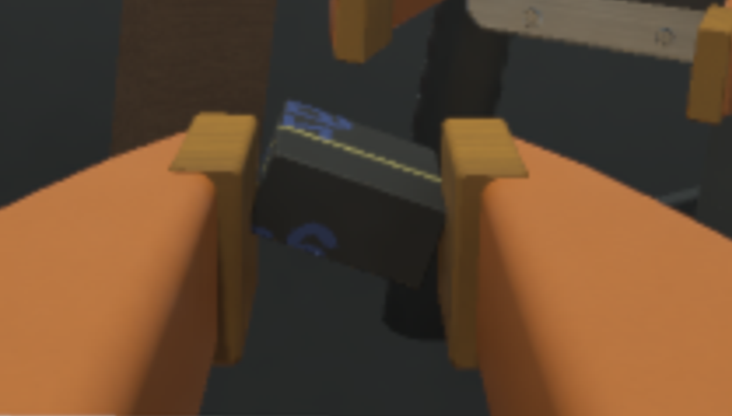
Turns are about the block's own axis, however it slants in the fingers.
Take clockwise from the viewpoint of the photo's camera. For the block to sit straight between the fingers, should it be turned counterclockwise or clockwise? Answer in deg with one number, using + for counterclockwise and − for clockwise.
19
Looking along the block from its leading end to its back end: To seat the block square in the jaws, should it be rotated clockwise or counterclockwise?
clockwise
